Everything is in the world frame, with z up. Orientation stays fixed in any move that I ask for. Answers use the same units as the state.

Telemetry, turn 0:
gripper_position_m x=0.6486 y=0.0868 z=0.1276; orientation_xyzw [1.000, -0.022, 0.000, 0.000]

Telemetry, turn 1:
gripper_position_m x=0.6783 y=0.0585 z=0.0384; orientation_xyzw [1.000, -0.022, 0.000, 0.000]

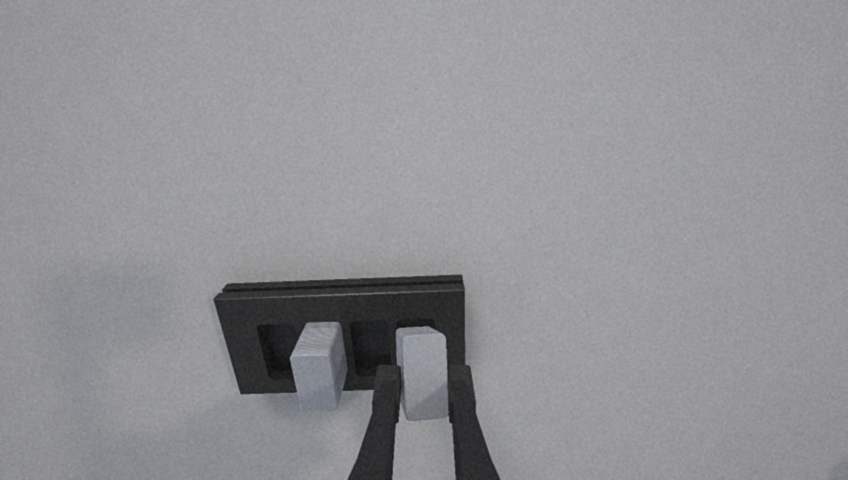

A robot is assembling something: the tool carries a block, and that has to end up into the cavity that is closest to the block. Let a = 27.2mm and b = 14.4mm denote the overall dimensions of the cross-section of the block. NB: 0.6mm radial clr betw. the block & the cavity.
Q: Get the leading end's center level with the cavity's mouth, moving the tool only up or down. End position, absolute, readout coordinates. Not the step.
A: x=0.6783 y=0.0585 z=0.0291
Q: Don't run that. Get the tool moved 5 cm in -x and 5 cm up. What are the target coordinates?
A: x=0.6283 y=0.0585 z=0.0884
